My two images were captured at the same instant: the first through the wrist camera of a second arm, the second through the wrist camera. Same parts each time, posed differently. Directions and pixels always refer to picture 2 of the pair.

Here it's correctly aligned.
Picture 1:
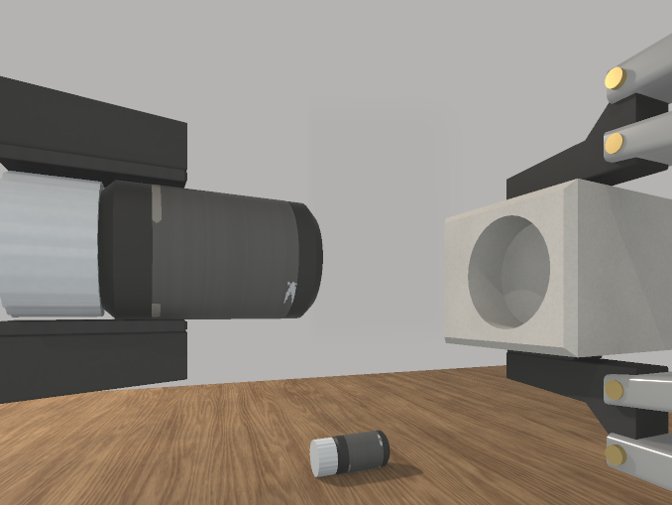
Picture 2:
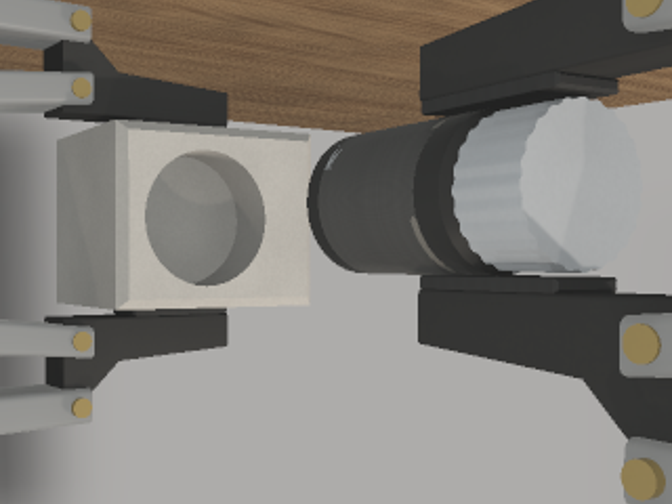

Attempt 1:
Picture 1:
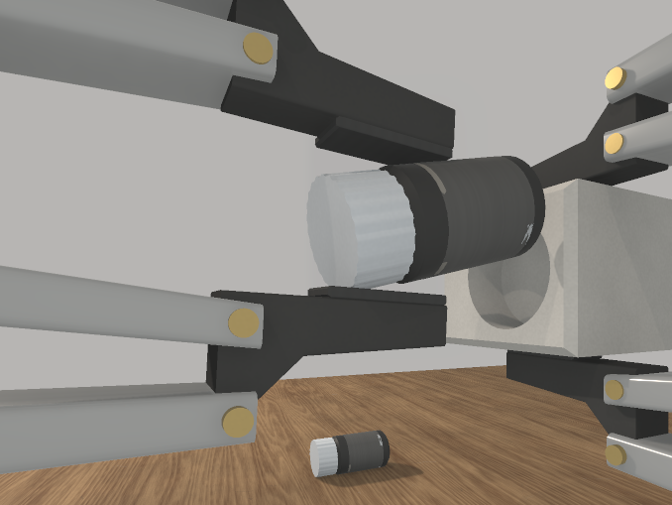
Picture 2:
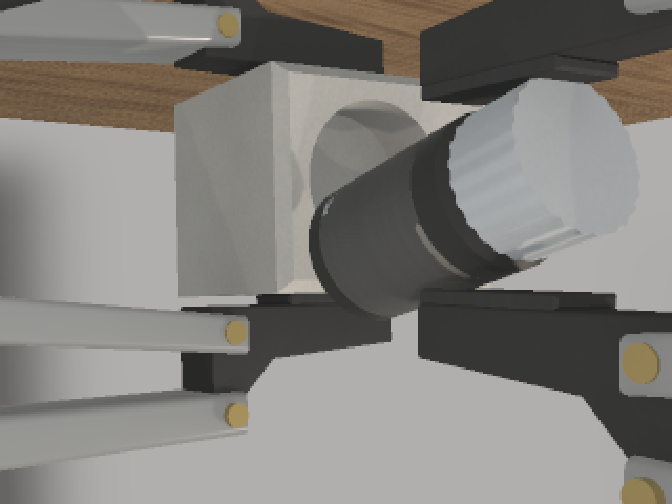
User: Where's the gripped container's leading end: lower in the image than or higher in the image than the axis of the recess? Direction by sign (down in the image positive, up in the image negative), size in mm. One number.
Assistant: +13.0
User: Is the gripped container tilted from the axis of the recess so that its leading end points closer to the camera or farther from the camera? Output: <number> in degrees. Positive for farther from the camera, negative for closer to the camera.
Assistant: -2
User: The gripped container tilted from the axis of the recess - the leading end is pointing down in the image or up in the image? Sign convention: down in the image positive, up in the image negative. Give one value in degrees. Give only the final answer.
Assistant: +13
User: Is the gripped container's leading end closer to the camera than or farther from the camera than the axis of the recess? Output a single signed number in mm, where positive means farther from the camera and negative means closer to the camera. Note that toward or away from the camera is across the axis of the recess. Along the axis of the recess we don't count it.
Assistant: -13.6
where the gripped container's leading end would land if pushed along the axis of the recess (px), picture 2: (329, 259)
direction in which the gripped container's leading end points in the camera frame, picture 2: [-0.44, 0.26, 0.86]

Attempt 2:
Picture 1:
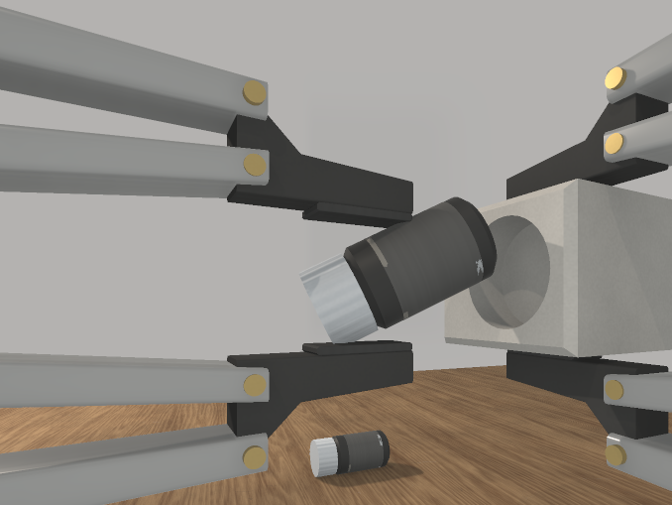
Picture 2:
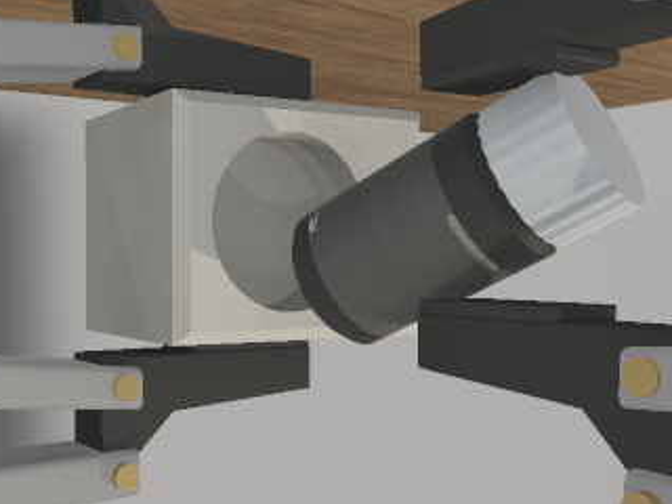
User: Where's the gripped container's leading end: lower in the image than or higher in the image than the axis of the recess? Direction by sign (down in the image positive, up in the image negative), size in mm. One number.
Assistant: +10.6
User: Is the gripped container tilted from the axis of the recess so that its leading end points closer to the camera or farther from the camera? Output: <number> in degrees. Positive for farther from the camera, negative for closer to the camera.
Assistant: -23
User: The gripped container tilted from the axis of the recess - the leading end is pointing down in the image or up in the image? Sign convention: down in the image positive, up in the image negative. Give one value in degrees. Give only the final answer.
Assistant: +26
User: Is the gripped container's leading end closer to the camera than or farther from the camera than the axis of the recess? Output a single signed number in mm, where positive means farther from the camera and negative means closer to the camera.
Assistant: +3.6
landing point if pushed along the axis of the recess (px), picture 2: (309, 282)
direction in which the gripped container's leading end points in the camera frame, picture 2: [-0.69, 0.43, 0.59]
